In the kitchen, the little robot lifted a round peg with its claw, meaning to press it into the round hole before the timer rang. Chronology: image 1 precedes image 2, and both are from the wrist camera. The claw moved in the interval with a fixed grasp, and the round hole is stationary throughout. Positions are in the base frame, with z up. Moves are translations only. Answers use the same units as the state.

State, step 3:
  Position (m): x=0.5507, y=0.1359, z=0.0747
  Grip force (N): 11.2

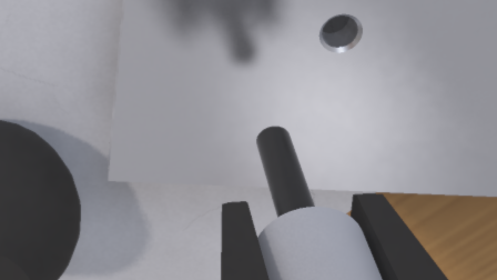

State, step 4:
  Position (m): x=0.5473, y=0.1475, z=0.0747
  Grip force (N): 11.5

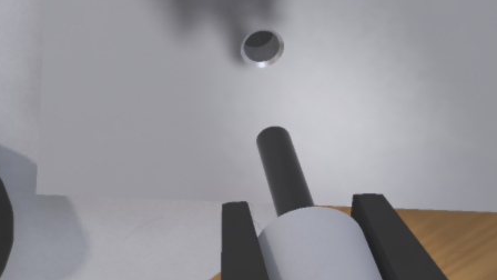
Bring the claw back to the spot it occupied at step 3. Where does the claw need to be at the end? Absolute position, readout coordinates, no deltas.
x=0.5507, y=0.1359, z=0.0747

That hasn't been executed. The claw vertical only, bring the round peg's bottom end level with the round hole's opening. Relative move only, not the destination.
x=0.0000, y=0.0000, z=-0.0120

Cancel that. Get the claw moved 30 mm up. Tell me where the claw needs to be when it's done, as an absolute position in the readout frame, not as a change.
x=0.5473, y=0.1475, z=0.1047
